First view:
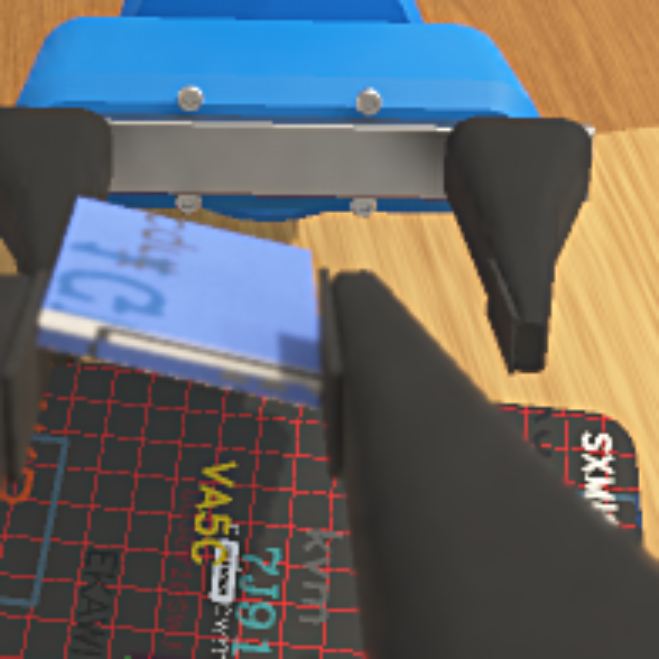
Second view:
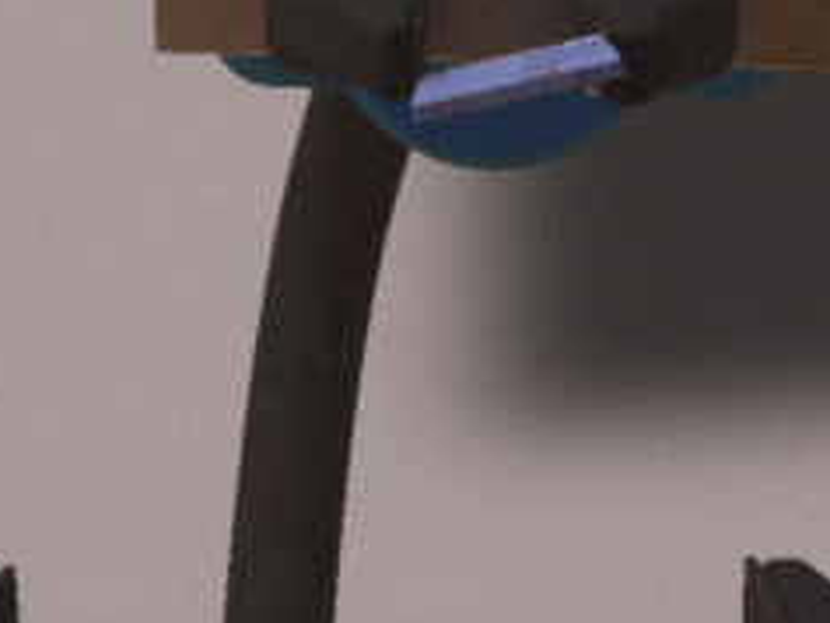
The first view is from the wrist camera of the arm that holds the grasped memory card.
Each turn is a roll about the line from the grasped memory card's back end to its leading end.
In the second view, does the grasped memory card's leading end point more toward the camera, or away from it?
Toward
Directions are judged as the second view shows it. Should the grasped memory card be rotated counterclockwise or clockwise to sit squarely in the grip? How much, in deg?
14.3° clockwise
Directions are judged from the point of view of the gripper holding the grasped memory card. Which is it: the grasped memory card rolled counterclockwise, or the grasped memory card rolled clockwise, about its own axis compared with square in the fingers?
Clockwise
